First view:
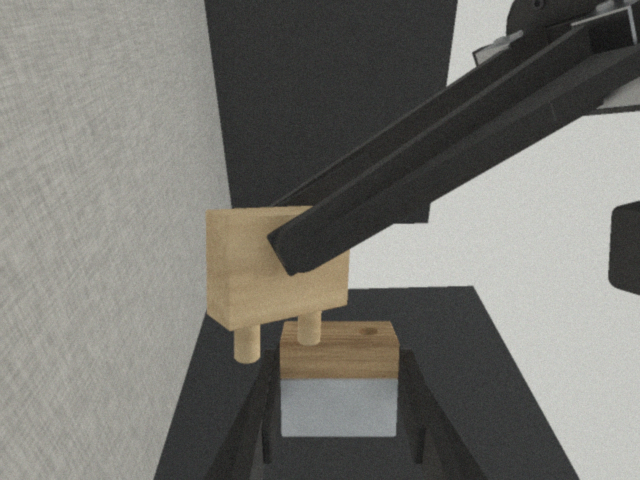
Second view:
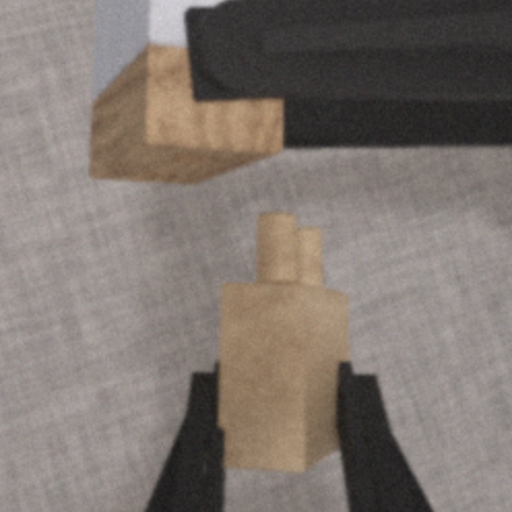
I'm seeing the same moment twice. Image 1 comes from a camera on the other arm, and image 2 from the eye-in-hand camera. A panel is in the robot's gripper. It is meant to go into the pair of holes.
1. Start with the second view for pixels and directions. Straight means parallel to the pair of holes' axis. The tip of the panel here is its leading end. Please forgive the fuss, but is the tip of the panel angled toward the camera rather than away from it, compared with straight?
No
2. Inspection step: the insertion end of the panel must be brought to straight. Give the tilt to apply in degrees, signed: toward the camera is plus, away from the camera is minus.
2°
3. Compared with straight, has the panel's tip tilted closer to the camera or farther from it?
Farther from the camera.
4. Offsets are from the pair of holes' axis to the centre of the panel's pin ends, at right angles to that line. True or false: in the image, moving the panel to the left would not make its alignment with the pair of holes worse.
True
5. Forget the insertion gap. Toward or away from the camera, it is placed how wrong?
Too far away from the camera
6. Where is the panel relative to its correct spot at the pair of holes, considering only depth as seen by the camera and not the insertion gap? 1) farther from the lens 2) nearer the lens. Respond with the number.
1
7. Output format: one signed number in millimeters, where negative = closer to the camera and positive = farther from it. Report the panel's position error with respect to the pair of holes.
26
